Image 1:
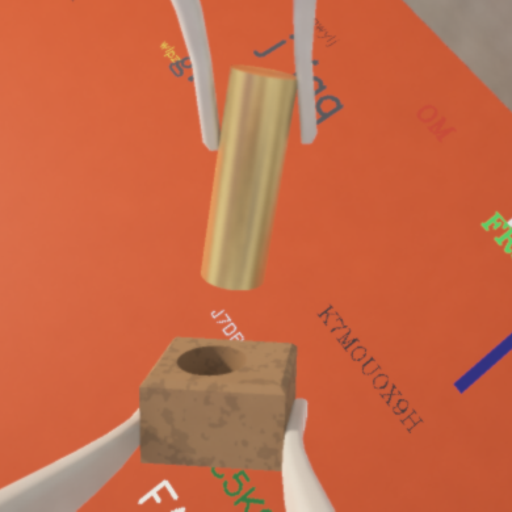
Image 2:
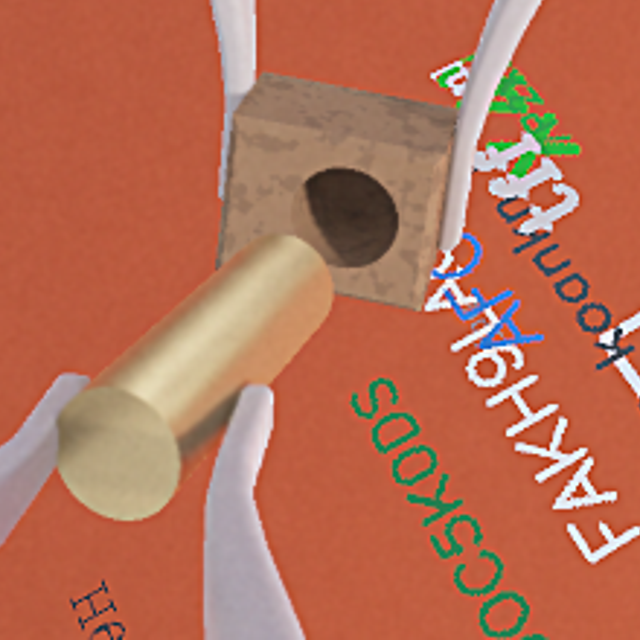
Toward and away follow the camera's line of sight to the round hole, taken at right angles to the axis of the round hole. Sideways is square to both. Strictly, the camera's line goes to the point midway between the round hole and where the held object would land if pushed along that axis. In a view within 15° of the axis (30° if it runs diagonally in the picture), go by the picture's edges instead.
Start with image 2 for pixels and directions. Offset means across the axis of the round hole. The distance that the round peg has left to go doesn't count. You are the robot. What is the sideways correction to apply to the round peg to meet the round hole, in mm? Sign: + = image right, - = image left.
+3.8 mm
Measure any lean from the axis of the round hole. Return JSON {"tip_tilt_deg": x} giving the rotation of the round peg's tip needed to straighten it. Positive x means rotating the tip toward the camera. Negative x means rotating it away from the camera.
{"tip_tilt_deg": 3}
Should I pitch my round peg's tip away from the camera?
No.
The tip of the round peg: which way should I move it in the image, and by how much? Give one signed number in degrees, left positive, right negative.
10°
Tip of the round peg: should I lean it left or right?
Left.
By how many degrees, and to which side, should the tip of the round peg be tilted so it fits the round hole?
10° to the left
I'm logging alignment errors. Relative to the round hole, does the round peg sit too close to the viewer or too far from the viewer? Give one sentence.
It sits too far from the viewer.
